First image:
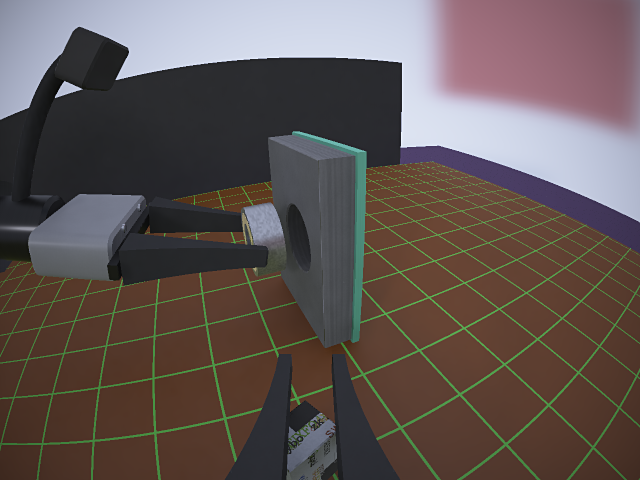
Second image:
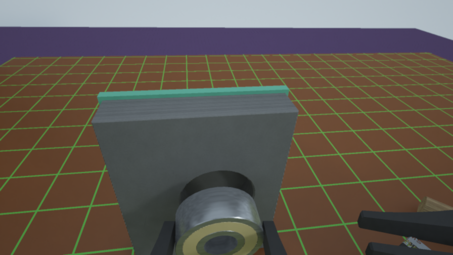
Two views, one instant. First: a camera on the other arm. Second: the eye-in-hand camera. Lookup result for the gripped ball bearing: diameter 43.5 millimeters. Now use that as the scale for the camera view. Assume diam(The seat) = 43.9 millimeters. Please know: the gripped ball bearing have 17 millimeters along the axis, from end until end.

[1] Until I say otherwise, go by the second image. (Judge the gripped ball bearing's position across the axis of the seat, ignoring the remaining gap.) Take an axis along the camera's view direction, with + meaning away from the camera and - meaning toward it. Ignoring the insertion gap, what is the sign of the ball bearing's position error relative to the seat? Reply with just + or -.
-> -
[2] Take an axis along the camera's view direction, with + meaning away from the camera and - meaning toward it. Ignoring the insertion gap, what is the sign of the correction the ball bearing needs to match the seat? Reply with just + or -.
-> +
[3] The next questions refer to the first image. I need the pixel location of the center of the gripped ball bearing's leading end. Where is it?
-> [275, 236]
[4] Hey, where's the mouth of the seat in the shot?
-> [297, 238]
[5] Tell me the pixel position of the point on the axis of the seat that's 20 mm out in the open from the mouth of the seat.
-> [267, 245]
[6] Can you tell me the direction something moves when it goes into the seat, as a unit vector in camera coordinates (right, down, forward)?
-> [0.92, -0.21, 0.34]
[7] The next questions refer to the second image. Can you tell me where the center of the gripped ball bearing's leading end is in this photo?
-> [216, 214]
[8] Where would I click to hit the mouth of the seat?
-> [217, 198]
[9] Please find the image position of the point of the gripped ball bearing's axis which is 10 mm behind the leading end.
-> [218, 231]
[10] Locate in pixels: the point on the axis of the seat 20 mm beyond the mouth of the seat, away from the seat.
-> [222, 228]
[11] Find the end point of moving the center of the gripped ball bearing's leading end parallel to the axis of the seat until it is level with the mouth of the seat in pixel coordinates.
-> [213, 194]
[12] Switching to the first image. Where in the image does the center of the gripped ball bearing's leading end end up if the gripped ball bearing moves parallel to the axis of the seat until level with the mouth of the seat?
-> [295, 232]
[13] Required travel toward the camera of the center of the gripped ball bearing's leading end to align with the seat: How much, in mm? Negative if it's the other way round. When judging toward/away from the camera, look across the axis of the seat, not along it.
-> 0.6
